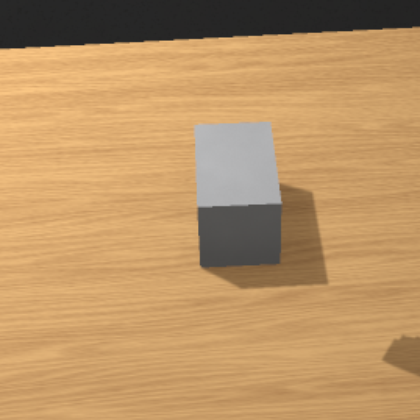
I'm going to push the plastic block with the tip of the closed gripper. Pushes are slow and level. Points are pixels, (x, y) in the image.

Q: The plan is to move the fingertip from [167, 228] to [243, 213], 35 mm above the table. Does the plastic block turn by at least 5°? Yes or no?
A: Yes
